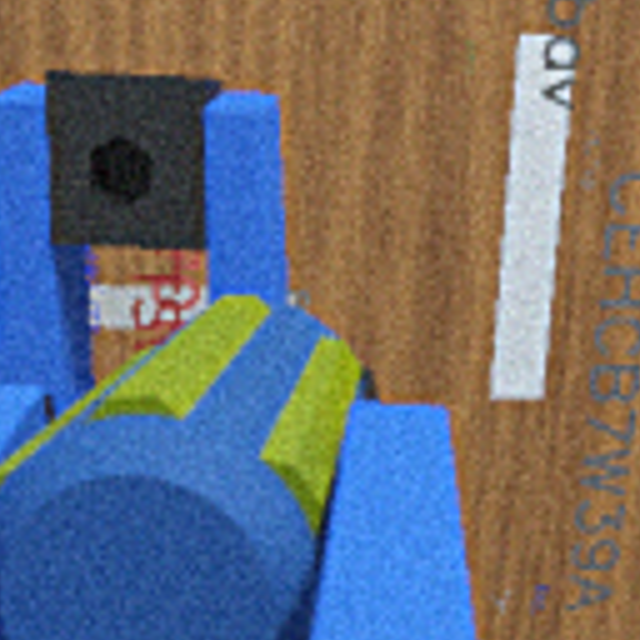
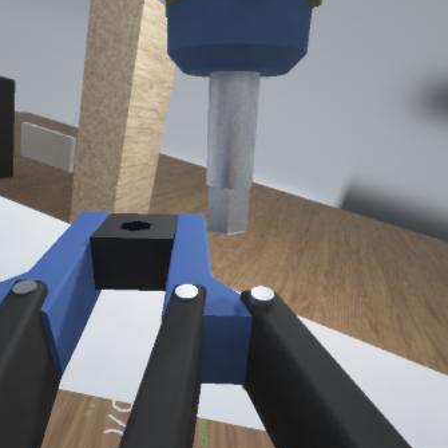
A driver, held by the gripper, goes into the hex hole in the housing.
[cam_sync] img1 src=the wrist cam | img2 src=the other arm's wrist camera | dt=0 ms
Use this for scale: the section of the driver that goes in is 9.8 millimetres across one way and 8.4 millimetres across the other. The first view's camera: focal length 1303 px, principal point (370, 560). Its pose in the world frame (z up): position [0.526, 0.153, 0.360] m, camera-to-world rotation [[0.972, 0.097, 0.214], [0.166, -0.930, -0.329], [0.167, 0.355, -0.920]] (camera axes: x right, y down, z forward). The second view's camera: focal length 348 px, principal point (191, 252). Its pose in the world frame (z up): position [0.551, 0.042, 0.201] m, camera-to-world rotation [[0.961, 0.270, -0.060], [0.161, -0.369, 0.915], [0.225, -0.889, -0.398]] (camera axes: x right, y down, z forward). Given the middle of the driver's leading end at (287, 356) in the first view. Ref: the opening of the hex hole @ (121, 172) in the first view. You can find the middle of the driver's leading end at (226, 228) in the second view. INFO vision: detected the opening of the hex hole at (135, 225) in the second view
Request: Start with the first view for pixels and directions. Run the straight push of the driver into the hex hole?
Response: Not yet. Roll the driver 2.1° counterclockwise, as seen from its rear end. Move the driver 24 mm left and 25 mm toward the top of the picture. Then guide it straight in.
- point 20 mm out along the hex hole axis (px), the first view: (85, 178)
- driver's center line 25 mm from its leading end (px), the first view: (266, 392)
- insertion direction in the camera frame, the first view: [0.05, -0.33, 0.94]
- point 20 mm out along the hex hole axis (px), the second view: (132, 156)
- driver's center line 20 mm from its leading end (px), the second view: (231, 134)
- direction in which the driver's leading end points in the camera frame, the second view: [-0.01, 0.93, 0.38]
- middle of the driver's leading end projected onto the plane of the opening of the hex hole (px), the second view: (225, 259)
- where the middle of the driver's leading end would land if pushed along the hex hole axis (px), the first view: (293, 347)
